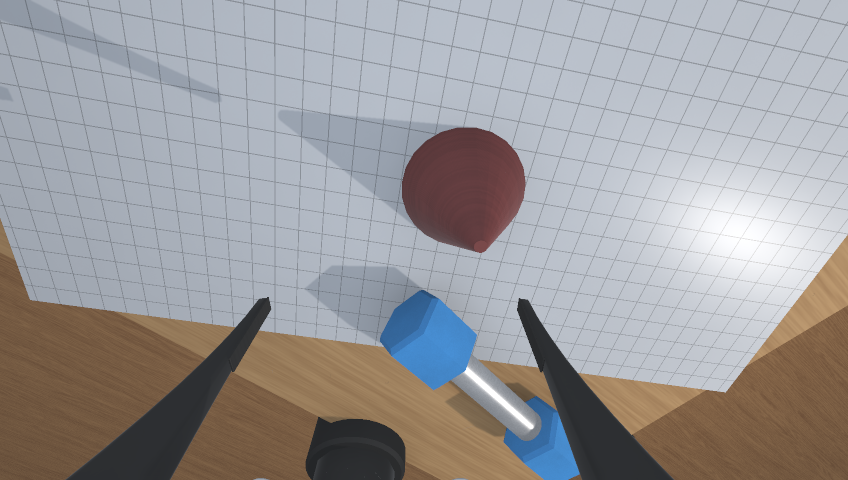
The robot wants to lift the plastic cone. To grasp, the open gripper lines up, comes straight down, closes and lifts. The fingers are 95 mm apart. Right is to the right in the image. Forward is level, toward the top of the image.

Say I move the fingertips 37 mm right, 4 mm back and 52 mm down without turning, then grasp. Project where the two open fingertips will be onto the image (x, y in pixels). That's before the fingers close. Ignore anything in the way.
[380, 248] and [564, 249]

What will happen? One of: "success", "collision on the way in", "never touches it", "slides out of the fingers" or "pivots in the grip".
slides out of the fingers
